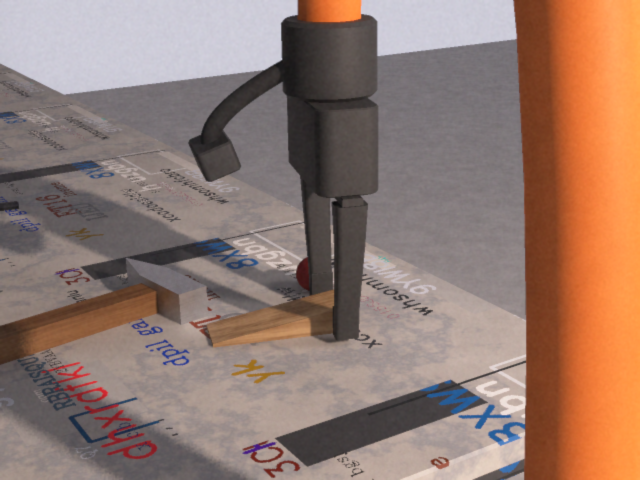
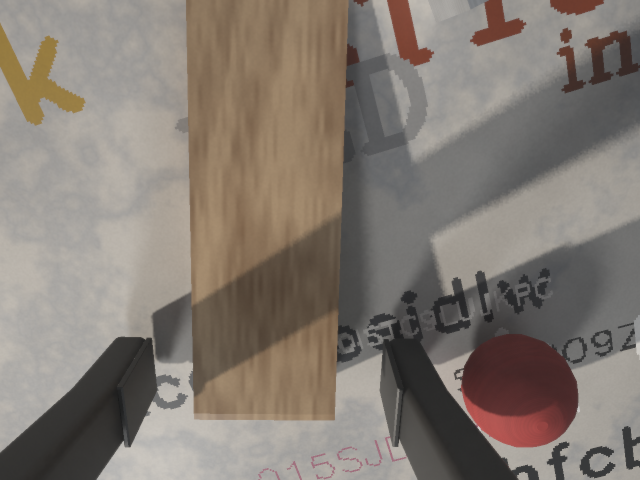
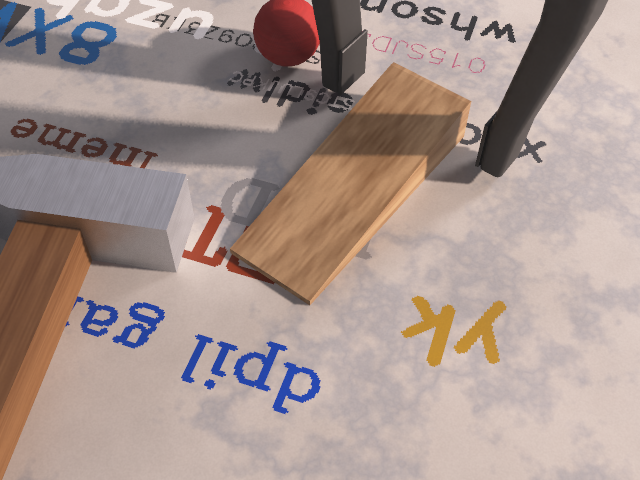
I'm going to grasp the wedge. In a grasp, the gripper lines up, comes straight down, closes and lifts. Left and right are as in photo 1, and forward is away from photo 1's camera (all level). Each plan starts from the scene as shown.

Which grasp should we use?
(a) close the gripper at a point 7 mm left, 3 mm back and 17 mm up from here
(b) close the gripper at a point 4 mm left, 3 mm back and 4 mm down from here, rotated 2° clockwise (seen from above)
(b)
